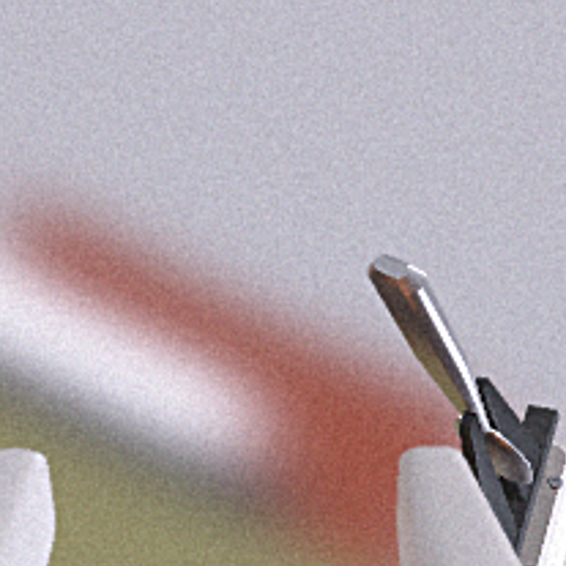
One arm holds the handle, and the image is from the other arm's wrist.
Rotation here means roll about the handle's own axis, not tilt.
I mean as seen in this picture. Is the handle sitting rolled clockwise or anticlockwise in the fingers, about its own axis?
clockwise

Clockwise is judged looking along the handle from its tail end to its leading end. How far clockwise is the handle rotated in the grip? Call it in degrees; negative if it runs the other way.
-16

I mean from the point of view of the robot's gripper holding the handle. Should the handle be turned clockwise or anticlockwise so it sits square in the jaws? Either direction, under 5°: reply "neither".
clockwise

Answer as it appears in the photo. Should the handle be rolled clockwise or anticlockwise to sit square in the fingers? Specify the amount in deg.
anticlockwise, 16°
